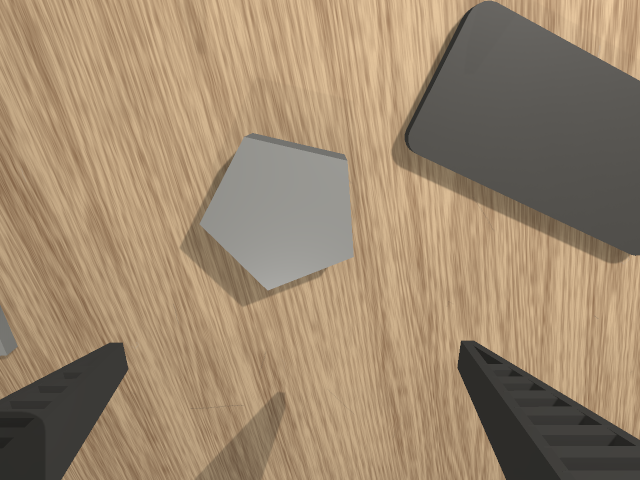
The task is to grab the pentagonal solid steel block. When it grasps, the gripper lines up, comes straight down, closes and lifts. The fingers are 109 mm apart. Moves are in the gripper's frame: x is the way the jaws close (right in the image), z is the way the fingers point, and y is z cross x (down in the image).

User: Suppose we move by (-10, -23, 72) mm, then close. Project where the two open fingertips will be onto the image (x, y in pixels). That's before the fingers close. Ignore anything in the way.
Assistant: (168, 223) and (394, 221)

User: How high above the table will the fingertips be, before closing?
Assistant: 18 mm

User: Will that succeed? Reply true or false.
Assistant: true

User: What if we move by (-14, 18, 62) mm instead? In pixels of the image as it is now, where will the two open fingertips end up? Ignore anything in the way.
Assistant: (165, 307) and (384, 306)

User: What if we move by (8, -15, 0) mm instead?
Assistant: (143, 316) and (491, 314)
